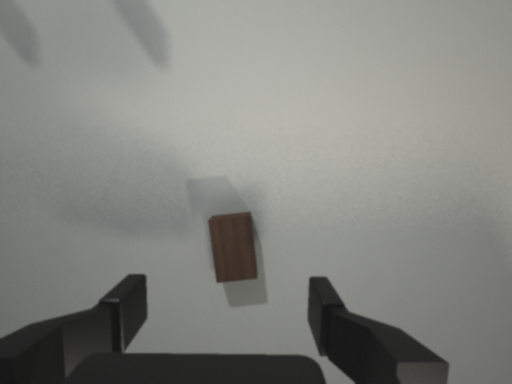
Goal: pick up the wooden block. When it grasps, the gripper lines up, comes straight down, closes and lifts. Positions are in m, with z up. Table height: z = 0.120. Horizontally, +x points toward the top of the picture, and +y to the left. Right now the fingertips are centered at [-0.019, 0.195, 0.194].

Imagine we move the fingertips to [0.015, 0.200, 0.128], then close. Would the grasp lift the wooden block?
No.

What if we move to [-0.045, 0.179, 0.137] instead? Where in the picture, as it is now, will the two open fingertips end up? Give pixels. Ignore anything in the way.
[209, 288] and [312, 290]

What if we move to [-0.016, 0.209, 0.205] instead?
[95, 307] and [276, 309]

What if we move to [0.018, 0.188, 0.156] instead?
[184, 200] and [307, 202]

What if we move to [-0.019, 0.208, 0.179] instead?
[133, 281] and [274, 283]

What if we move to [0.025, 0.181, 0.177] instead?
[187, 191] and [330, 194]

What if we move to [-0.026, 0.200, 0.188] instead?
[141, 305] and [292, 307]

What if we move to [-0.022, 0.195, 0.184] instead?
[156, 292] and [303, 294]

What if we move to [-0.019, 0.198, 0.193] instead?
[139, 295] and [298, 297]
